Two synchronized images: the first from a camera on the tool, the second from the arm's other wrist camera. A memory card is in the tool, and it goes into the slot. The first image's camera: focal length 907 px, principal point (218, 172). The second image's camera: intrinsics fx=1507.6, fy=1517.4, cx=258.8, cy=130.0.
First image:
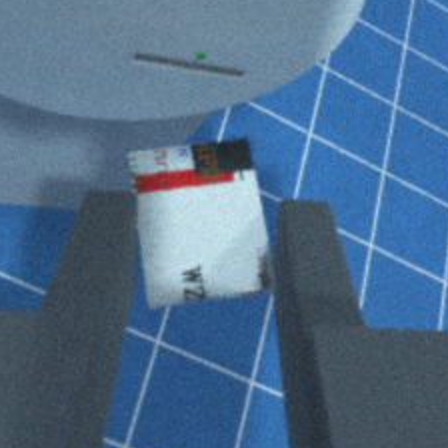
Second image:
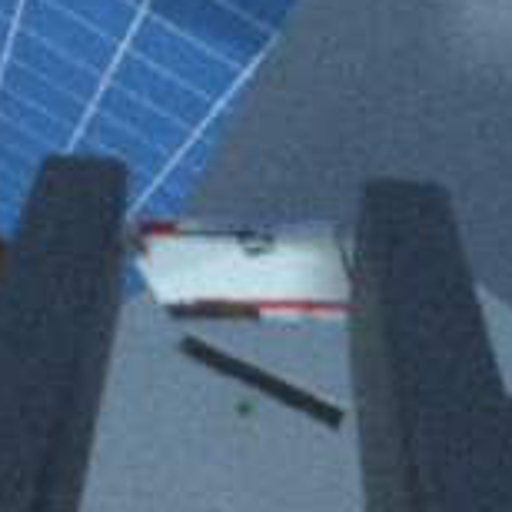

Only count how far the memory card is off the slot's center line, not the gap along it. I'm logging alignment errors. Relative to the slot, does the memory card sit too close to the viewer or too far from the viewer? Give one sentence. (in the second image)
It sits too far from the viewer.
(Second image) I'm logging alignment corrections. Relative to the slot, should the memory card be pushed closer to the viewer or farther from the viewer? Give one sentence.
It should be pushed closer to the viewer.
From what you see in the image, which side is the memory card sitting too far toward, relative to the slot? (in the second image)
The right
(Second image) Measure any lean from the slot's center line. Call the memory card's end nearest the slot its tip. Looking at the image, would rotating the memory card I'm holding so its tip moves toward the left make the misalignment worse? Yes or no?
No
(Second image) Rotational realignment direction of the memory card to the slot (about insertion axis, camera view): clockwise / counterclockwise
clockwise
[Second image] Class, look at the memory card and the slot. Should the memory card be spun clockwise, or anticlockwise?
clockwise
